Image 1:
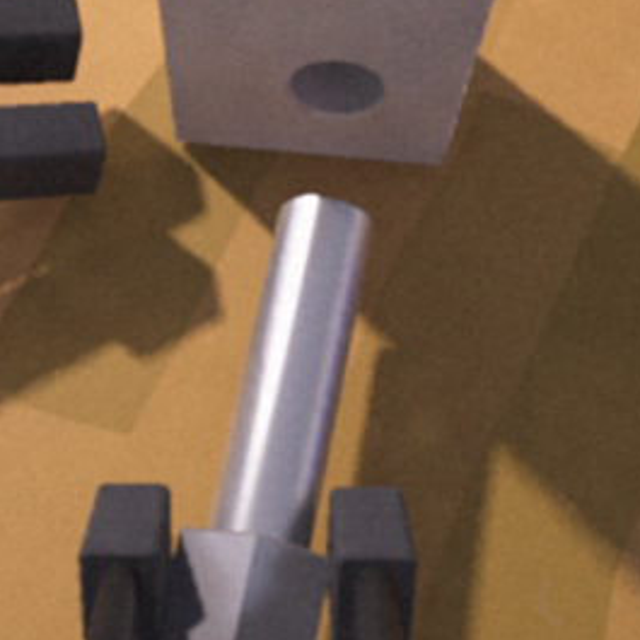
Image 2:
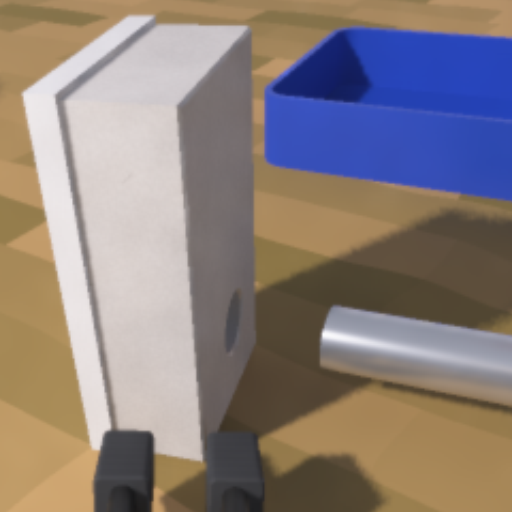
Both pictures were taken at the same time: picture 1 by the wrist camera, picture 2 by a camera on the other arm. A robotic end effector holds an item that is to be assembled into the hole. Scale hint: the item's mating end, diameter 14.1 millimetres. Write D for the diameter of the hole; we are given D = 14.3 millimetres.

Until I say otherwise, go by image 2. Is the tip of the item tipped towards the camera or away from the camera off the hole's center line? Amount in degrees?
6° away
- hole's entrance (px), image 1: (336, 91)
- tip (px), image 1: (326, 222)
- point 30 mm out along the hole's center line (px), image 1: (320, 272)
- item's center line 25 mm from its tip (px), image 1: (292, 379)
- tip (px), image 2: (329, 337)
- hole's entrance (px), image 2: (234, 322)
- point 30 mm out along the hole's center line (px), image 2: (368, 340)
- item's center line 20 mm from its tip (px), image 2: (421, 354)
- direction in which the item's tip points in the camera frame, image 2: [-0.91, -0.20, 0.37]
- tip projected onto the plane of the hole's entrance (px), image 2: (234, 324)
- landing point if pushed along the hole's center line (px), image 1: (337, 94)
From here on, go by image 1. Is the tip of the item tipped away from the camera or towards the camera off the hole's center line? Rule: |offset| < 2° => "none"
none
